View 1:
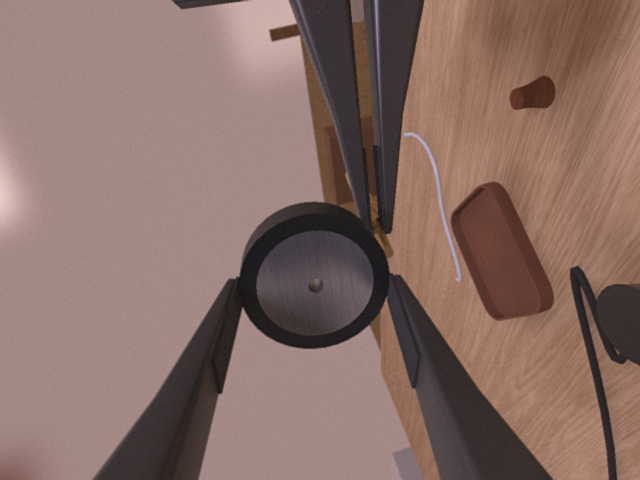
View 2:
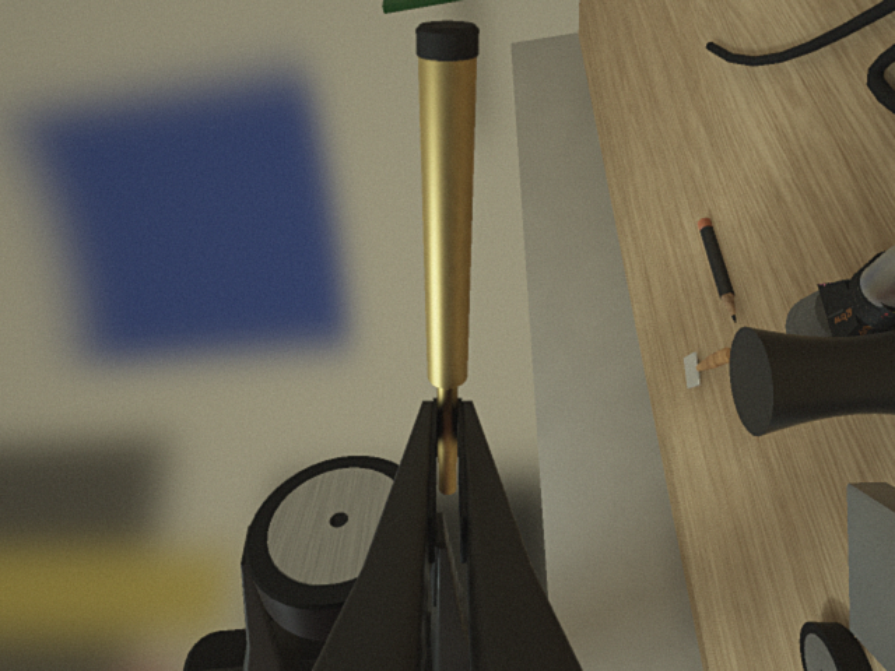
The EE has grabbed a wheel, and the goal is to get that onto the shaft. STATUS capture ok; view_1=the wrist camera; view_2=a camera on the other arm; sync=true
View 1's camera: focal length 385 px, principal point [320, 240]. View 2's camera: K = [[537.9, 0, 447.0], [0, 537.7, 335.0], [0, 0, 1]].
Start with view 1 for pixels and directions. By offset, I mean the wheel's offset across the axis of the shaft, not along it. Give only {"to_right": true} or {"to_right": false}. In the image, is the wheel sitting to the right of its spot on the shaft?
{"to_right": false}
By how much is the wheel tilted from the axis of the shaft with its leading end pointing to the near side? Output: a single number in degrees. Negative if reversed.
-4
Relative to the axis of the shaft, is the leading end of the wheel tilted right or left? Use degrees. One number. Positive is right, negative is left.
-5
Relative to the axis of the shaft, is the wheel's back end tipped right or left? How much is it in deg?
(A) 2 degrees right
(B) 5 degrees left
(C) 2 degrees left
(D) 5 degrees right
D
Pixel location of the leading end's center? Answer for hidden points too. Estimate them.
[311, 267]
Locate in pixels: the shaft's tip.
[387, 253]
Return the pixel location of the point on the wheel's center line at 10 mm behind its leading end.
[314, 280]
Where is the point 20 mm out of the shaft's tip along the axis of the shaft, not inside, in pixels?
[400, 282]
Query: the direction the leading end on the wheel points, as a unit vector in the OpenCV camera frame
[-0.12, -0.36, 0.92]
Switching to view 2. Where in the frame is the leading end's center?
[338, 519]
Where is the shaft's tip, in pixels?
[447, 487]
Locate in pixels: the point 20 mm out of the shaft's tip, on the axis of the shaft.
[447, 532]
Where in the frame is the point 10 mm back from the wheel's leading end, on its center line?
[345, 543]
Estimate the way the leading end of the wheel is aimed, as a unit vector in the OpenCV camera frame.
[-0.08, -0.84, -0.53]
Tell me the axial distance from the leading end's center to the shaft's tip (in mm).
9.1 mm
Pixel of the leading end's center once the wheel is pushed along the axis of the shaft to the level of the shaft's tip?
[334, 498]
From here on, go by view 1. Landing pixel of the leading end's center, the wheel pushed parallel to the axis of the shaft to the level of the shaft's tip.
[310, 255]
